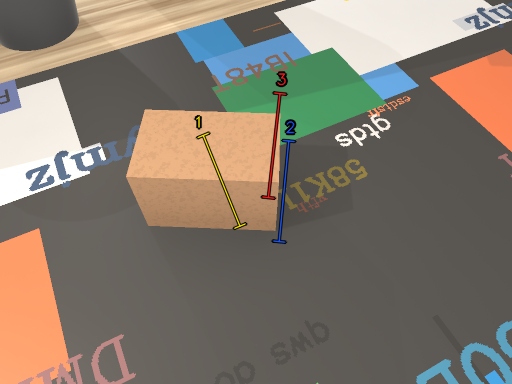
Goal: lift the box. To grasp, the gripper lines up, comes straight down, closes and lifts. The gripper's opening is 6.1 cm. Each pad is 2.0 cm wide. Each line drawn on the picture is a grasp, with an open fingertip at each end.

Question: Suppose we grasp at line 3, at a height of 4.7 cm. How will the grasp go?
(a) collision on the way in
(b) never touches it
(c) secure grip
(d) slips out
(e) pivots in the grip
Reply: b

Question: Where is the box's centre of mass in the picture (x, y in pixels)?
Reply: (211, 171)
